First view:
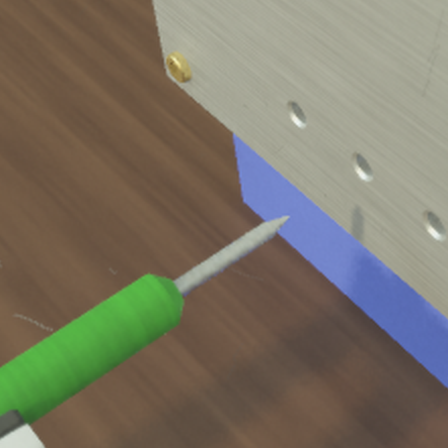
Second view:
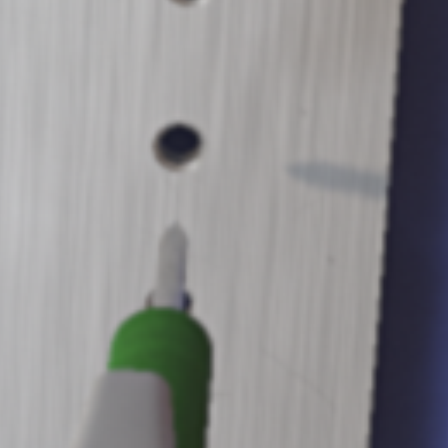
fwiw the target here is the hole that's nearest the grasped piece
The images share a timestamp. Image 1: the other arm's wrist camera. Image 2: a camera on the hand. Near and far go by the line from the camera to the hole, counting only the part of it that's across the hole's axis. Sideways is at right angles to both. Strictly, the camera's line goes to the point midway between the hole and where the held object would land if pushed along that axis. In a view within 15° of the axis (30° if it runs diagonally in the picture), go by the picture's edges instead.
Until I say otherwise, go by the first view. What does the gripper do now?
It's lined up and straight, so slide it straight in.
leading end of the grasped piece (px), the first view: [288, 216]
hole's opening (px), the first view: [362, 167]
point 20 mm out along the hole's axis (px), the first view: [226, 255]
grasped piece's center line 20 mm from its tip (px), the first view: [141, 313]
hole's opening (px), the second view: [180, 147]
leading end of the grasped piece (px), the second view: [176, 221]
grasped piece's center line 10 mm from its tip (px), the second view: [168, 294]
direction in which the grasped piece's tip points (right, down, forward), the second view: [0.00, -0.22, 0.97]
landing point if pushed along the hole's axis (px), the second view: [184, 148]
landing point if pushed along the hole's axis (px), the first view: [362, 168]
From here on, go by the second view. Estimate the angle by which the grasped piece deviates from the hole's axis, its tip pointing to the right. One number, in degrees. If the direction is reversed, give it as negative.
0
